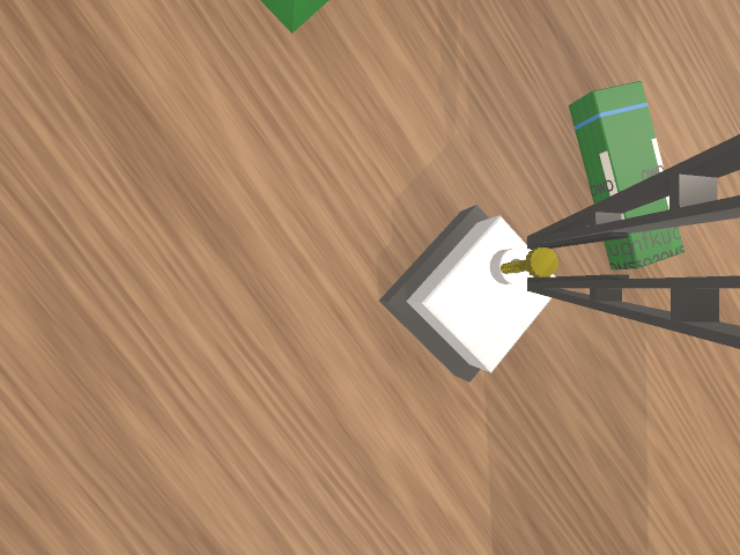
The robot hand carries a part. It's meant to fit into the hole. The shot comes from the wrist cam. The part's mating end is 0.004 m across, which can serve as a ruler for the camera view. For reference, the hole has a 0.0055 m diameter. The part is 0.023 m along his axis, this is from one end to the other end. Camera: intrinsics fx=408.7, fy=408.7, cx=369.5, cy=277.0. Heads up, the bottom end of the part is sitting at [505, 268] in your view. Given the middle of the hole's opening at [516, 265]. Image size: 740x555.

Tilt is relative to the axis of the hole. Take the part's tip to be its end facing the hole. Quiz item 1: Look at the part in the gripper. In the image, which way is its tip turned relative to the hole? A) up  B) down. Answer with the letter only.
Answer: B
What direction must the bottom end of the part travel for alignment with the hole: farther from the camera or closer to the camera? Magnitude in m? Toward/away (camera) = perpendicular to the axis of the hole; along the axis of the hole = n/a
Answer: 0.0049 m farther
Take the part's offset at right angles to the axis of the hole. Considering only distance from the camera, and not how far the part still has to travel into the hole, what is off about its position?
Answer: It is too close to the camera
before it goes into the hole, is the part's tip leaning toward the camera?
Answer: no
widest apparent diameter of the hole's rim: 15 px
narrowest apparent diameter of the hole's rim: 13 px
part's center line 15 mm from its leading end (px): [528, 264]
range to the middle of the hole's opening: 15.9 cm
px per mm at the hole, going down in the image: 2.7
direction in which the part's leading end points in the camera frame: [-0.19, 0.06, 0.98]
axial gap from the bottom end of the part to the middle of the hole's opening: 0.0004 m
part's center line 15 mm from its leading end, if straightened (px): [530, 266]
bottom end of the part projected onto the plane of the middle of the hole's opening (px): [504, 268]
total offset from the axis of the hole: 0.0049 m
